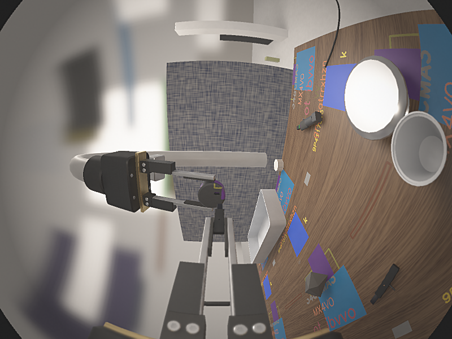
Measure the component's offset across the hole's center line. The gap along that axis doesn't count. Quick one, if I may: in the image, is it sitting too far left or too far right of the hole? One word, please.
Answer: right

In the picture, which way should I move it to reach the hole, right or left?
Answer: left
